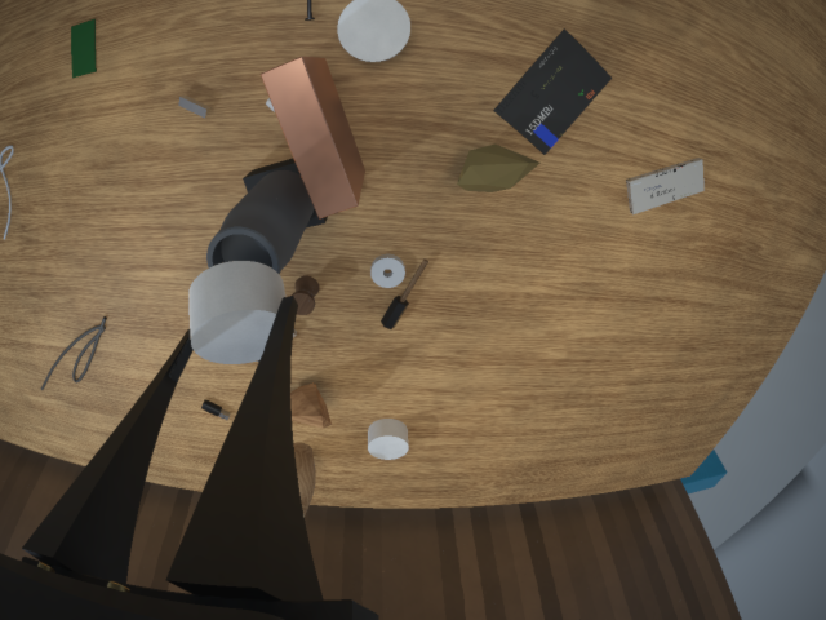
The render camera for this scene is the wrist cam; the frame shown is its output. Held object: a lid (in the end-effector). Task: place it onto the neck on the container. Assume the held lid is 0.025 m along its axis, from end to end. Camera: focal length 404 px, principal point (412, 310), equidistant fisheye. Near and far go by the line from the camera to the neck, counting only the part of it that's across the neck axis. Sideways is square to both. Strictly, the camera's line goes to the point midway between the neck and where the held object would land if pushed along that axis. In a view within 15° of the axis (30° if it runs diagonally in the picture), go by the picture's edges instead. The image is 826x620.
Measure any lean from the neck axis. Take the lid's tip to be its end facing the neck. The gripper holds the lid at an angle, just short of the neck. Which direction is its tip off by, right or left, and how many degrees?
Left, 29 degrees

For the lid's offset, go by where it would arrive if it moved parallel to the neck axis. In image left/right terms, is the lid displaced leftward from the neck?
No

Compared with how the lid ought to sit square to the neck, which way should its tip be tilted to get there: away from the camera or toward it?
Away from the camera
